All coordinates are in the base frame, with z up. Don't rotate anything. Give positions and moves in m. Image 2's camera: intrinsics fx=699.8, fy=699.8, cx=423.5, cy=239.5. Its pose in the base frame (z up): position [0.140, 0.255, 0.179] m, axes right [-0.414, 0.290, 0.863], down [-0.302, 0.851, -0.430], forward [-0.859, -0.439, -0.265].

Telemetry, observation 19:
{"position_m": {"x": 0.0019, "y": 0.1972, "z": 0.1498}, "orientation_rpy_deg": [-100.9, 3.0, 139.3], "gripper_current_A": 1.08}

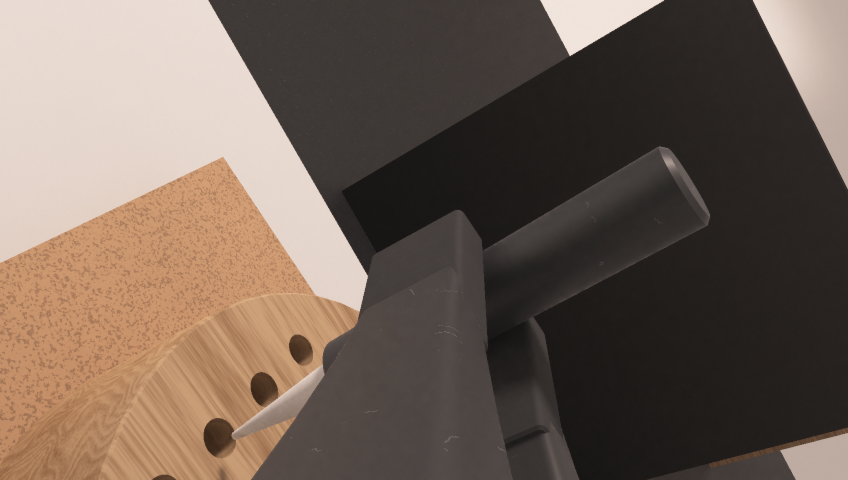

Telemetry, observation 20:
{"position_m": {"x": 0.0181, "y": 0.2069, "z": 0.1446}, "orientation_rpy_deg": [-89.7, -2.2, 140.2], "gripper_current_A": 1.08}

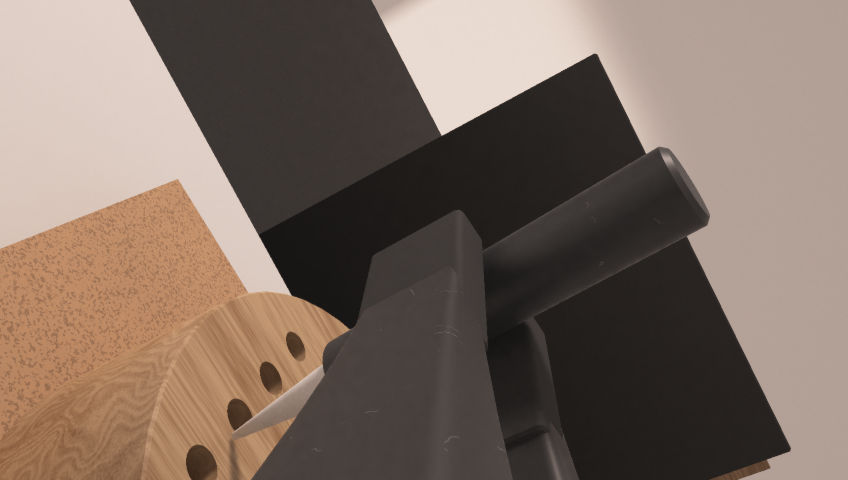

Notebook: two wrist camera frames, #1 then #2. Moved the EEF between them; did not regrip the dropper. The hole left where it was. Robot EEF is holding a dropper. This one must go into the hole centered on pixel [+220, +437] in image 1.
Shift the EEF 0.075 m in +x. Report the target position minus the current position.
{"x": 0.0750, "y": 0.0000, "z": 0.0000}
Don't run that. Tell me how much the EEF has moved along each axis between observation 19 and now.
{"x": 0.0162, "y": 0.0097, "z": -0.0052}
